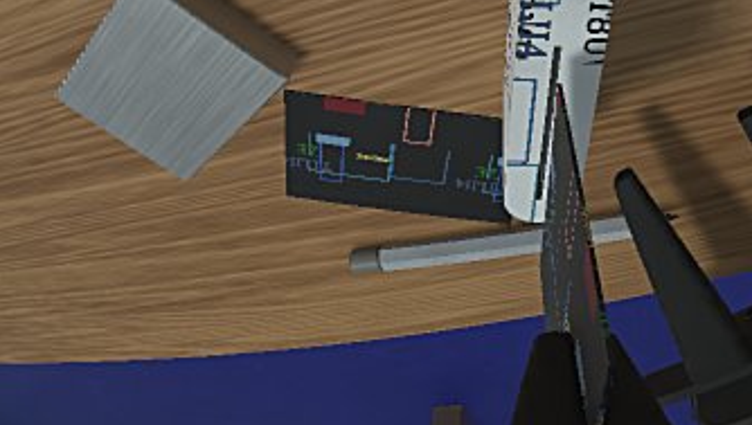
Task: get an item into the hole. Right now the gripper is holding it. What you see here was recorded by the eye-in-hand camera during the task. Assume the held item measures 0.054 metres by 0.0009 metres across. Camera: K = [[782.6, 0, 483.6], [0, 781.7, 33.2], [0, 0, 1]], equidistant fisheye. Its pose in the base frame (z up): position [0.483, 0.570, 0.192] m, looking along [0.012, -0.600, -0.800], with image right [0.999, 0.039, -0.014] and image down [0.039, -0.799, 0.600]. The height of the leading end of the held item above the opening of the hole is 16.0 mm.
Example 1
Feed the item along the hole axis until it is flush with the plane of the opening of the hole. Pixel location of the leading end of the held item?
(547, 135)

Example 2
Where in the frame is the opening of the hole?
(547, 130)

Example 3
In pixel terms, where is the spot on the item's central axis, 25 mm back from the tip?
(558, 244)

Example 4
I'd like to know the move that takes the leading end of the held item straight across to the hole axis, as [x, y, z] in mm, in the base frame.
[-0.1, 1.9, 0.0]

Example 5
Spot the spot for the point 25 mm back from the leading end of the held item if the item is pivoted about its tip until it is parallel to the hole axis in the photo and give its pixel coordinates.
(554, 263)

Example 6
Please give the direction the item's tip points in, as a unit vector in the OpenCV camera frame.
[0.00, -0.39, 0.92]

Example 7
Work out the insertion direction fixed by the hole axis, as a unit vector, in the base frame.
[0.00, 0.00, -1.00]

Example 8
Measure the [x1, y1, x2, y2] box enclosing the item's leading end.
[539, 87, 560, 261]

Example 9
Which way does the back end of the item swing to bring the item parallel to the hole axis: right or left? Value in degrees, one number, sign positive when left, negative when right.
2.3

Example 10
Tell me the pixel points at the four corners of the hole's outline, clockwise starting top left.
(553, 47), (561, 47), (541, 199), (534, 199)

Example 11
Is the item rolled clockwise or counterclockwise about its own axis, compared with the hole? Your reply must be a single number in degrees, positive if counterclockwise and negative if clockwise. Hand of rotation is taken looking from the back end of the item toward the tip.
0.0

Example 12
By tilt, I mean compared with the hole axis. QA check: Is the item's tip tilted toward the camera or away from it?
The tip is tilted 13.8° away from the camera.

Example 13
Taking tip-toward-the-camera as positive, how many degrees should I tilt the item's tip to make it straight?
13.8 degrees

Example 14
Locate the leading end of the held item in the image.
(550, 181)

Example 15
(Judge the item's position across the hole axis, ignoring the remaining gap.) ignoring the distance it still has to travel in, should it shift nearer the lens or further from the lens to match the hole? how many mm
nearer the lens, 1.9 mm

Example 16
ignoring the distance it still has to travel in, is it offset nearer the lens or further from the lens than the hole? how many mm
further from the lens, 1.9 mm

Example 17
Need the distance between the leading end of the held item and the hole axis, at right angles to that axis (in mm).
1.9 mm
